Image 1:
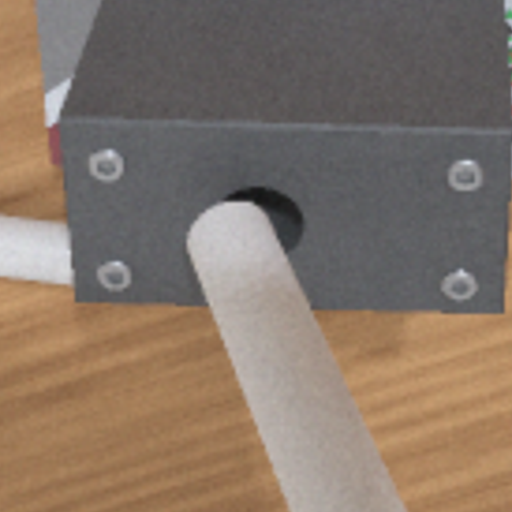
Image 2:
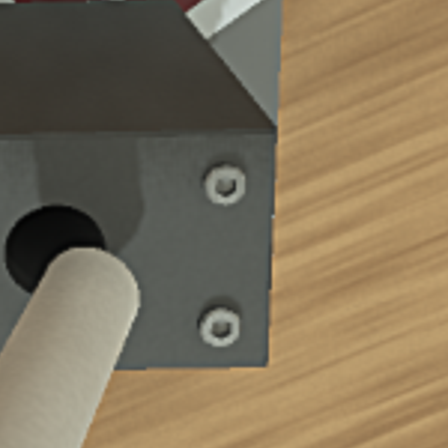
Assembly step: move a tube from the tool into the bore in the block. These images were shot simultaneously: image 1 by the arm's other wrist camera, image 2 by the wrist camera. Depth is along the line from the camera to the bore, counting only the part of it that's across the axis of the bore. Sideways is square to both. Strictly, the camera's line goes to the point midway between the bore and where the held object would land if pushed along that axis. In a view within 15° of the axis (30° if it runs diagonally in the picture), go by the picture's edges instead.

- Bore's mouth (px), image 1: [259, 224]
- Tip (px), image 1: [228, 236]
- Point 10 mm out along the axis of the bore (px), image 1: [250, 280]
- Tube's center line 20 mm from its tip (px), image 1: [279, 354]
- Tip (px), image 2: [91, 291]
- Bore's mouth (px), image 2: [55, 252]
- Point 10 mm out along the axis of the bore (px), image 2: [70, 297]
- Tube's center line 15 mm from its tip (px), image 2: [57, 362]
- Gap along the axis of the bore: 5 mm
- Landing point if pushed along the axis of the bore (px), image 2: [82, 269]
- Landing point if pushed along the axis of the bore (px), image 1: [233, 209]
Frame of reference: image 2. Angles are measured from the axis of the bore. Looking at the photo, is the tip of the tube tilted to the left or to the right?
To the right.
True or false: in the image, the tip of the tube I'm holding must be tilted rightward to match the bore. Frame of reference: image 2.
False
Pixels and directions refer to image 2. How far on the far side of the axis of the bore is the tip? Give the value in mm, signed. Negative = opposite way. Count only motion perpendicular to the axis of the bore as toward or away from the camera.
3
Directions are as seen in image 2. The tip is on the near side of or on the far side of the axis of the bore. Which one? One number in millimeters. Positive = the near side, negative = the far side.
-3
